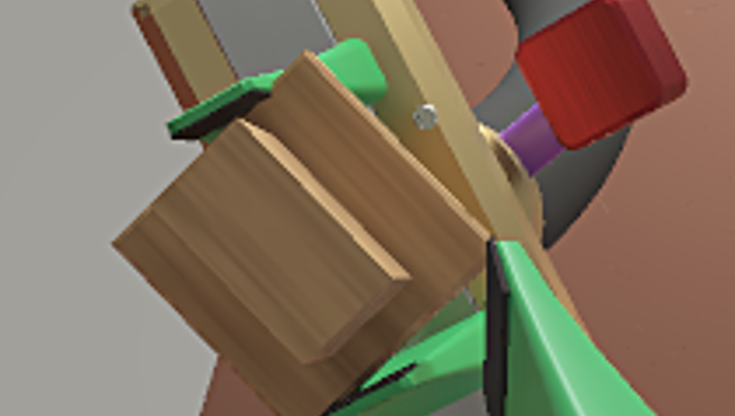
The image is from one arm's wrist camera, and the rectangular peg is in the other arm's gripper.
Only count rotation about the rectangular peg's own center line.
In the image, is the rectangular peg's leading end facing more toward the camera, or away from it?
toward
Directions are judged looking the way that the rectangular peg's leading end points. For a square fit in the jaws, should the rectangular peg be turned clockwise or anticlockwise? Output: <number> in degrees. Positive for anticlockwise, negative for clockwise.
+16
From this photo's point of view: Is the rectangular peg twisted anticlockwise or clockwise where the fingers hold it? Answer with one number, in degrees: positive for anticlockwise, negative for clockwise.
+16
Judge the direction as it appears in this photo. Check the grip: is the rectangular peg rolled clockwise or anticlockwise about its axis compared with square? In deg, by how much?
anticlockwise, 16°
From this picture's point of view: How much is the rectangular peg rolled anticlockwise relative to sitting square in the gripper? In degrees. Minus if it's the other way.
+16
